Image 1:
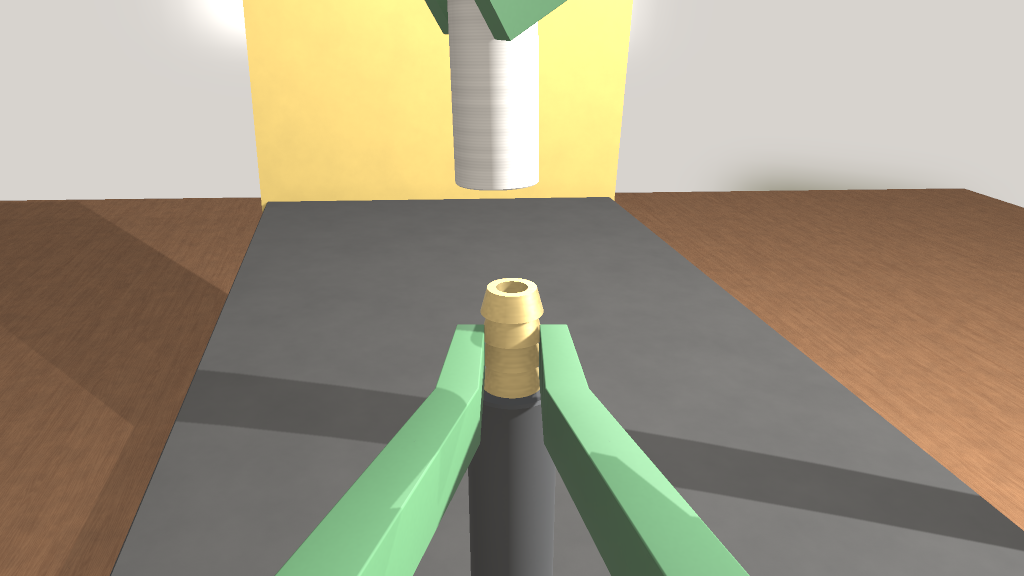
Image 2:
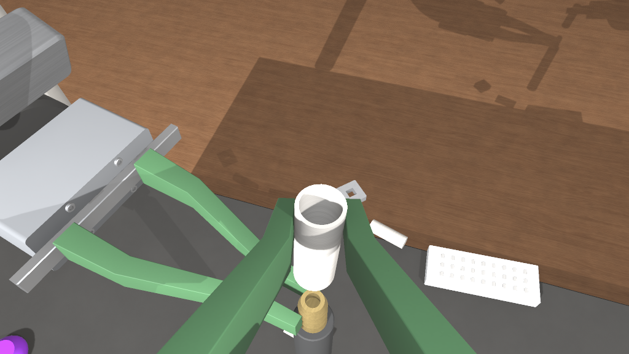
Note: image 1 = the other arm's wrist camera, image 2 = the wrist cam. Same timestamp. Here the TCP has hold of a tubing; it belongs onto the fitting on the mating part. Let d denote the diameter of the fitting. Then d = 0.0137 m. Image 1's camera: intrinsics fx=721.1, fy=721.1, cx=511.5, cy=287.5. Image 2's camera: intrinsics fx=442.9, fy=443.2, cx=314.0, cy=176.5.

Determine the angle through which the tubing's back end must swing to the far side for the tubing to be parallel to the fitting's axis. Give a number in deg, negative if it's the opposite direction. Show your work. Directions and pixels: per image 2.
If it were straight, the tubing would be seen about 25° from end-on
It's seen about 25° from end-on
Its back end leans 25 - 25 = 0°
Answer: 0

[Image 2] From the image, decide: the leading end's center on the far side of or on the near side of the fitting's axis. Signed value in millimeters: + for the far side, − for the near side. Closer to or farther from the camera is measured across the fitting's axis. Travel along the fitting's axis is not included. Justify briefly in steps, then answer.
Image 2: leading end at [314, 271], fitting at [312, 300]
Image 1: leading end at [497, 182], fitting at [512, 287]
Let g be the gap along the axis, d the offset away from image 2's camera, and s the offset to the right in image 2
s ≈ 0.7 mm
In image 2 it looks 11.2 mm out along the axis: 0.37 g + 0.93 d = 11.2
In image 1 it looks 20.9 mm out along the axis: 0.93 g - 0.19 d + 0.32 s = 20.9
Solving: g = 22.8 mm, d = 3.0 mm
Answer: 3.0
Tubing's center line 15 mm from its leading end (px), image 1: [495, 105]
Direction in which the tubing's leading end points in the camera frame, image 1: [0.02, 0.94, 0.33]
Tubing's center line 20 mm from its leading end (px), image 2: [316, 248]
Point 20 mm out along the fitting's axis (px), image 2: [312, 281]
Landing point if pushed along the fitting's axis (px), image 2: [314, 293]
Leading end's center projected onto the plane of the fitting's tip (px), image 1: [497, 288]
